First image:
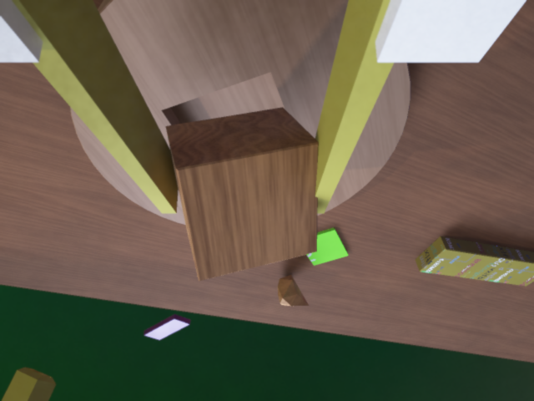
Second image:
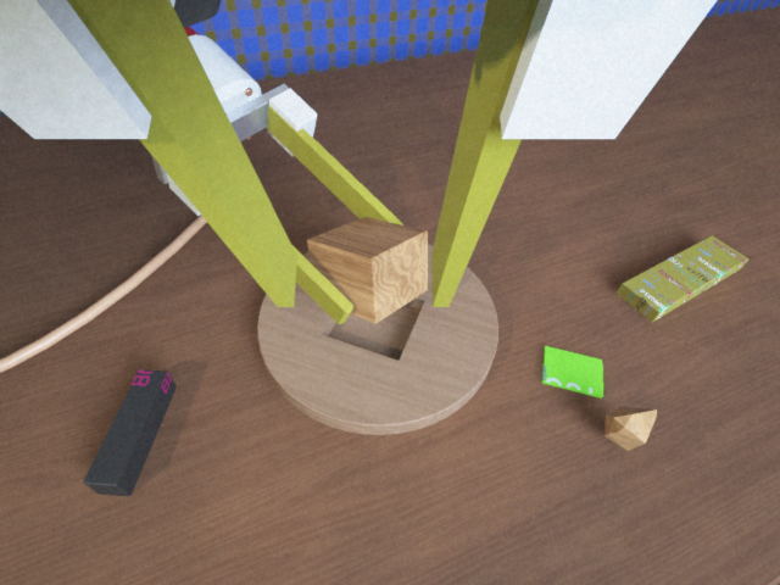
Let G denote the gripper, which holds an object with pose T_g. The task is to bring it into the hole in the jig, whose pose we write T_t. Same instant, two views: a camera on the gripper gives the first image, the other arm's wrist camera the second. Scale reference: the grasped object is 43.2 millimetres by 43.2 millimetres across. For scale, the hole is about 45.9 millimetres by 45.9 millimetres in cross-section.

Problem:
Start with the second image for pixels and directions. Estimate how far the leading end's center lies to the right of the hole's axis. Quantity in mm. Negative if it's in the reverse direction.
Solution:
-2.0
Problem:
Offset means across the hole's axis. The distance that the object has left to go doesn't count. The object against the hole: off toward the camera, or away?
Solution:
toward the camera
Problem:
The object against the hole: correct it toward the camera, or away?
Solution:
away
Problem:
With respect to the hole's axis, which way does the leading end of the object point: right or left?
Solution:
Right
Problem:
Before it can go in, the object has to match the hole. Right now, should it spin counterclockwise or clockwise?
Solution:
counterclockwise
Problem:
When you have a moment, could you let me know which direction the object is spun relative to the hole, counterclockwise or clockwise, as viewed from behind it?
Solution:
Clockwise
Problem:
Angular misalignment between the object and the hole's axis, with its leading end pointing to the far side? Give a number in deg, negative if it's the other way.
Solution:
-21
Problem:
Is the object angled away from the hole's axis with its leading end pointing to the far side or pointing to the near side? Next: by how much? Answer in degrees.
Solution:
21 degrees to the near side
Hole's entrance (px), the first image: (236, 134)
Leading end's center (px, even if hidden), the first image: (231, 168)
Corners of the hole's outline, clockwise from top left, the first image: (161, 110), (270, 72), (302, 156), (210, 183)
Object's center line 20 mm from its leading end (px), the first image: (244, 193)
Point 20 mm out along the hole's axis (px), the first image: (238, 167)
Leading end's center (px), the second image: (371, 295)
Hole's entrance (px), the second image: (375, 317)
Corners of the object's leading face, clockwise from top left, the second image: (316, 299), (369, 271), (426, 290), (375, 324)
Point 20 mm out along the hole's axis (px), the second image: (375, 294)
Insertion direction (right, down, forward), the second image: [-0.03, 0.66, 0.75]
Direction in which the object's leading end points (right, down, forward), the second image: [0.04, 0.88, 0.46]
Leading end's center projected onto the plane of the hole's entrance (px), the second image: (371, 319)
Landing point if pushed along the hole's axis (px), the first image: (231, 134)
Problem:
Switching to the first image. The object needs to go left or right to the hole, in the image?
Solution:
Right
